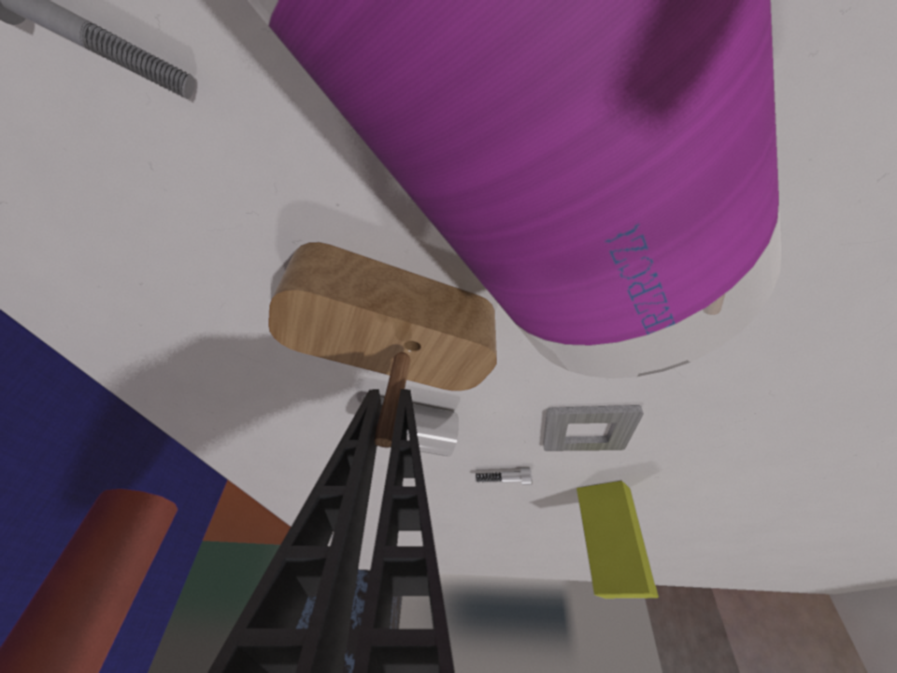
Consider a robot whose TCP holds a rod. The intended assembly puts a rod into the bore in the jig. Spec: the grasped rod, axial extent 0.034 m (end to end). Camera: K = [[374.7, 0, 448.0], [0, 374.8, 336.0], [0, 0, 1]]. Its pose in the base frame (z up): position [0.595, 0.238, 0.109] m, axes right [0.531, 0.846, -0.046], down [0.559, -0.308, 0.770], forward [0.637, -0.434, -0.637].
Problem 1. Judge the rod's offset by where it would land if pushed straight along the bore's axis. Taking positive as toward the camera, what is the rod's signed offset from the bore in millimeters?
+0.9 mm

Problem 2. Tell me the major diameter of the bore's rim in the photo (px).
17

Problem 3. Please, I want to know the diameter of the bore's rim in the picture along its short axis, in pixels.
10

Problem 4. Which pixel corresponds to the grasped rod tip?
(403, 354)

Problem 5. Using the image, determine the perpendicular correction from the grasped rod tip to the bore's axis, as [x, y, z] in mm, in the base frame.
[2.6, 1.5, 0.0]

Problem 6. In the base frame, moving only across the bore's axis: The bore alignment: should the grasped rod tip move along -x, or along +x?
+x

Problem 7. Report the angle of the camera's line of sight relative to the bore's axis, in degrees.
53

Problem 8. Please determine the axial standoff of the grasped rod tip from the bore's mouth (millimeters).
4.6

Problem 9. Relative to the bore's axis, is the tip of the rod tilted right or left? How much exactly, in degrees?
3° right

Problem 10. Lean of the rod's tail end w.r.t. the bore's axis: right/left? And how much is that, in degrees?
3° left

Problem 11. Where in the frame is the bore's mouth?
(412, 346)

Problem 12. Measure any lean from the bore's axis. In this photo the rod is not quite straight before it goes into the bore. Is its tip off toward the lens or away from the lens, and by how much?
Away from the lens, 2°

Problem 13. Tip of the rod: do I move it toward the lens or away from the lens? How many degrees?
Toward the lens, 2°

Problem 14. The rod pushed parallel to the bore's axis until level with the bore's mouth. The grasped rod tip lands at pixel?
(404, 343)

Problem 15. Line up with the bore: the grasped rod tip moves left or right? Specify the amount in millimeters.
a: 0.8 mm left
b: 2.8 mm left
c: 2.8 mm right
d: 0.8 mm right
c

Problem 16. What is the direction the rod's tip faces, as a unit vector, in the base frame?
[0.06, 0.01, -1.00]

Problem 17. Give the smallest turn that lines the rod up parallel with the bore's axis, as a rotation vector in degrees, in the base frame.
[-1, 4, 0]
